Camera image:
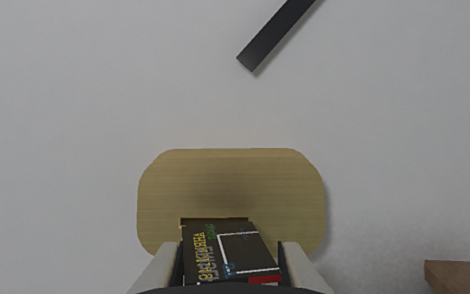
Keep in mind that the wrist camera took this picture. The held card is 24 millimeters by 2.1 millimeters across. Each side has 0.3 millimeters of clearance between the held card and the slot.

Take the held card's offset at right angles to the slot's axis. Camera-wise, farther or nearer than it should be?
Nearer
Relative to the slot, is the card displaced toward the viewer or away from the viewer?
Toward the viewer
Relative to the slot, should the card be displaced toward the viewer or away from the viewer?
Away from the viewer
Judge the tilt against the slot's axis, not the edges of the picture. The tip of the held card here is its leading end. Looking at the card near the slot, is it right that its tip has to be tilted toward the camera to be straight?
Yes
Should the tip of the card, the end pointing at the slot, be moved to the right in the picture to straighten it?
Yes
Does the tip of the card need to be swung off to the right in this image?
Yes.
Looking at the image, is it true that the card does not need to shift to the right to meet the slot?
Yes
